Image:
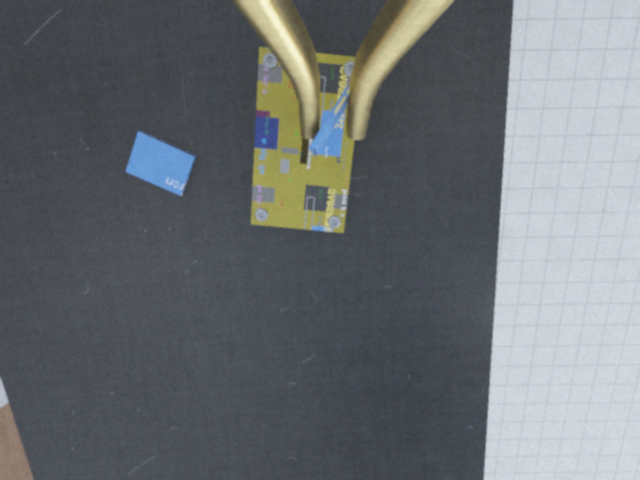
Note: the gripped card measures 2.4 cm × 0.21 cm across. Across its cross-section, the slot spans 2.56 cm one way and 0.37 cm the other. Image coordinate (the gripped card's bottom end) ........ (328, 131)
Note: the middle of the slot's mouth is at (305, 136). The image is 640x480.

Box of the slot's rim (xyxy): [299, 108, 311, 163]
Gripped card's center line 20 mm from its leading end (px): (329, 124)
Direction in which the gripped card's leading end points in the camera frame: [0.01, -0.19, 0.98]
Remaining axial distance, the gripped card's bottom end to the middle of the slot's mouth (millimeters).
Unclear from nearly end-on: probably 7 to 24 mm. A look from the side would help.
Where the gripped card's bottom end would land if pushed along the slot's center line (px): (327, 134)
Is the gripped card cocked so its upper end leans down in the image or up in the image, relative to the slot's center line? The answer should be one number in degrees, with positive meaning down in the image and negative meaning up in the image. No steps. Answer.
-2
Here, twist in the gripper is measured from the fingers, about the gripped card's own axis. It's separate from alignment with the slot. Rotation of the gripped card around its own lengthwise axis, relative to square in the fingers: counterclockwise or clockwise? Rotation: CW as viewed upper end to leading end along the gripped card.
Clockwise
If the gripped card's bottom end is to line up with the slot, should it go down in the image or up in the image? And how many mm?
0.8 mm down
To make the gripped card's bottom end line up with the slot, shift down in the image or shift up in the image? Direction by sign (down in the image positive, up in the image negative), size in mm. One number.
+0.8
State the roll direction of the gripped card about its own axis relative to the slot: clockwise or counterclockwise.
Clockwise
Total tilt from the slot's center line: 2°
